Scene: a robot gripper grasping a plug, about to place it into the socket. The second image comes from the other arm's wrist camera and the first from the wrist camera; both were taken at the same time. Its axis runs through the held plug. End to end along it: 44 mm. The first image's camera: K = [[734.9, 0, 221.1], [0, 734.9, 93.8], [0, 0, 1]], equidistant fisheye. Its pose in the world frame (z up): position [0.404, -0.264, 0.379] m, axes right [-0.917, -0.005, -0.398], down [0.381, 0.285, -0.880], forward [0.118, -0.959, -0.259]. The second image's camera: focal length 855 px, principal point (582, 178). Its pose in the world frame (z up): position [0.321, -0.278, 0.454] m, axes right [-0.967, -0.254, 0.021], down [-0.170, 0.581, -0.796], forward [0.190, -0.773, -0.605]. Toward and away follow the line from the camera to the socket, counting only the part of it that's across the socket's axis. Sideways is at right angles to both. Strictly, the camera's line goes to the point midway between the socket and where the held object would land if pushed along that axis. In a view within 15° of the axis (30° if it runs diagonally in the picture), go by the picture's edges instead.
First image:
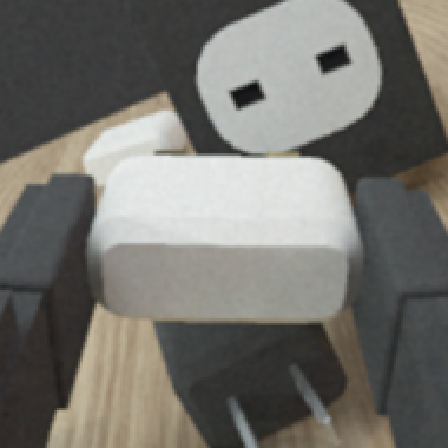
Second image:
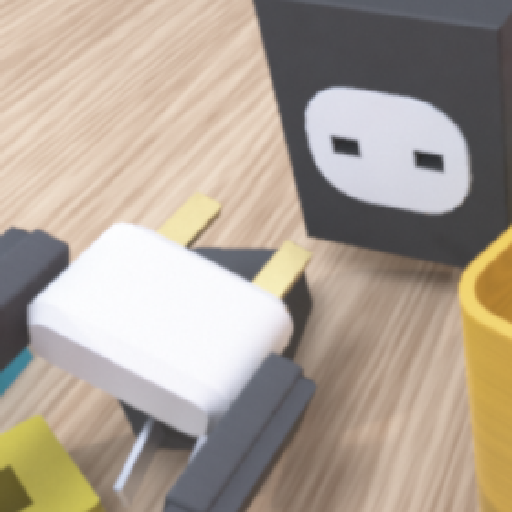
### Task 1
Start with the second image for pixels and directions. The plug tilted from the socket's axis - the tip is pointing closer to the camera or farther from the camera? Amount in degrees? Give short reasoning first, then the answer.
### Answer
Tip at (254, 226)
30 mm back along its center line: (167, 326)
If it were straight, that would be at (169, 323)
The difference has a component of 3.6 px farther from the camera
At about 2.74 px/mm, that's 3.6 / 2.74 = 1.3 mm
Its back end leans asin(1.3 / 30) = 2° that way, so its tip points closer to the camera
Final answer: 2 degrees closer
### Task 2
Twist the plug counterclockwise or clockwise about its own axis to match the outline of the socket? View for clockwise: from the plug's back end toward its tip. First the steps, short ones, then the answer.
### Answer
Across its tip, its midline runs from (197, 195) to (312, 256)
Matched to the socket, that would run from (199, 213) to (312, 239)
So it's rolled about 24° clockwise
Final answer: counterclockwise
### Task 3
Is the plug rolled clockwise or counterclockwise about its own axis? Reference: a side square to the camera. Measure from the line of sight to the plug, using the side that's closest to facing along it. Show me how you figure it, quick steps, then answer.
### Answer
Across its tip, its midline runs from (197, 195) to (312, 256)
Square to the camera, that would run from (201, 185) to (306, 265)
So it's rolled about 16° counterclockwise
Final answer: counterclockwise
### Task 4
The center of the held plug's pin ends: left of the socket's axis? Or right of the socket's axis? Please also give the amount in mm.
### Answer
12.6 mm left
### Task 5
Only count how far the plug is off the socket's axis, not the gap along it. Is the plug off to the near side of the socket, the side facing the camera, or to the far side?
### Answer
far
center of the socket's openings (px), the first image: (290, 77)
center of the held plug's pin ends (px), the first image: (226, 159)
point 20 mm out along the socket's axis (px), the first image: (298, 102)
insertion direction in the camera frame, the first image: [0.00, -0.28, 0.96]
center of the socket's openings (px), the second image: (387, 153)
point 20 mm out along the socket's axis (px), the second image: (348, 203)
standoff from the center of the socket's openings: 31.3 mm
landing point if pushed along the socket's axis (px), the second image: (324, 147)
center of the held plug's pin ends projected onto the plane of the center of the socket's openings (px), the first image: (226, 110)
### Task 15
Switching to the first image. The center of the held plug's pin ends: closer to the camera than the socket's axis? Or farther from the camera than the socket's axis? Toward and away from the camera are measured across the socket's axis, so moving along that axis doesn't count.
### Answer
farther
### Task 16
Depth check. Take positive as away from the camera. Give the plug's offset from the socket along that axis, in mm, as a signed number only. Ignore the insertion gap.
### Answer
+5.8
